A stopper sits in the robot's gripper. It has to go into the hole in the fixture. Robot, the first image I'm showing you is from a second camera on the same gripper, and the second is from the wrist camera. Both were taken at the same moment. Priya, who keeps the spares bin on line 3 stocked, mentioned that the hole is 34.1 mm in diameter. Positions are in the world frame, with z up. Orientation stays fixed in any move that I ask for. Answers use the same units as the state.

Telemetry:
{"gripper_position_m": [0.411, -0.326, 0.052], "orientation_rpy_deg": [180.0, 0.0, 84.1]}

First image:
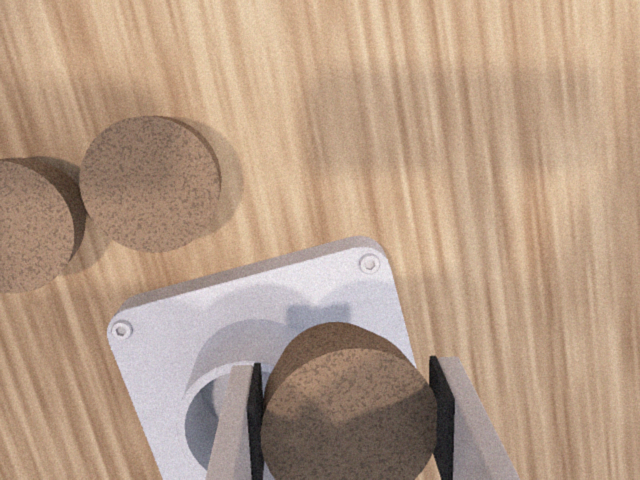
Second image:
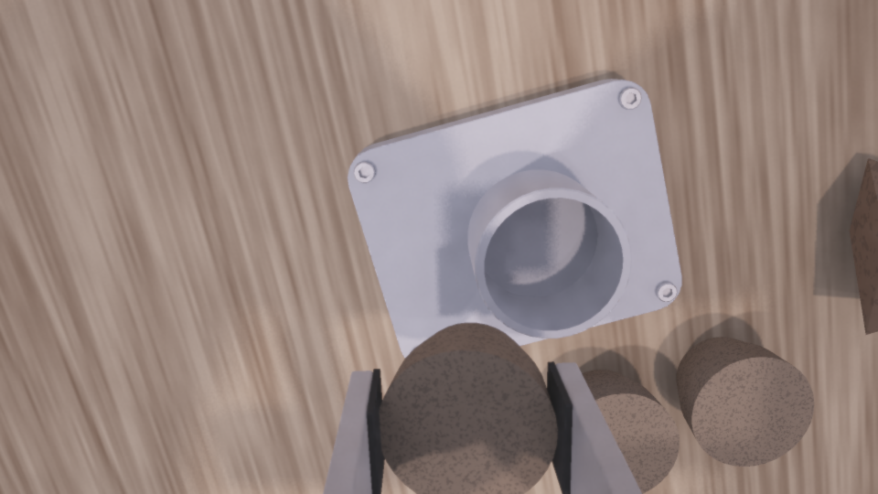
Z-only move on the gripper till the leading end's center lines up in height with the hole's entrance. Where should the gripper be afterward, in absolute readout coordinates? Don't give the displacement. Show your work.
Now at [0.411, -0.326, 0.052]
Move by [0.000, 0.000, -0.013]
x: 0.411 + 0.000 = 0.411
y: -0.326 + 0.000 = -0.326
z: 0.052 - 0.013 = 0.039
Answer: [0.411, -0.326, 0.039]
